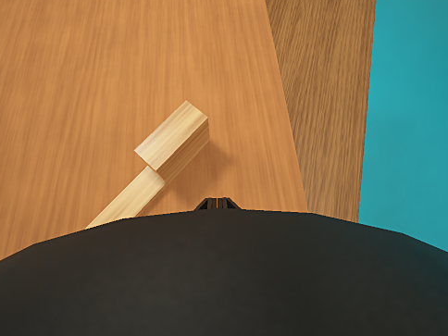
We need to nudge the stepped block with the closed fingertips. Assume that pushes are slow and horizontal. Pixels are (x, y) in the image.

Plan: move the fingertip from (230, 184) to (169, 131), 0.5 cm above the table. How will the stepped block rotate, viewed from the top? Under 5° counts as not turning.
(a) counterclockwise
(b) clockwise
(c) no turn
a
